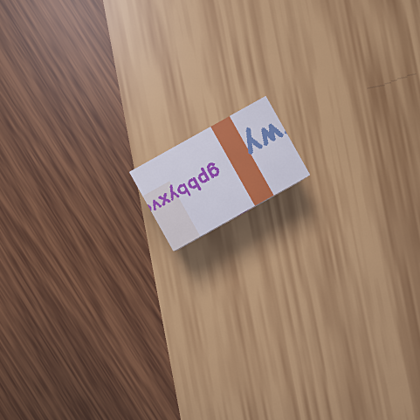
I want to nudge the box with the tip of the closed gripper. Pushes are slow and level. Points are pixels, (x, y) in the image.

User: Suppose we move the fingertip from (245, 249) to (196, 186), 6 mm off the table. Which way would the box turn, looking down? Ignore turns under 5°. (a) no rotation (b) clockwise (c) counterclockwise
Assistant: b
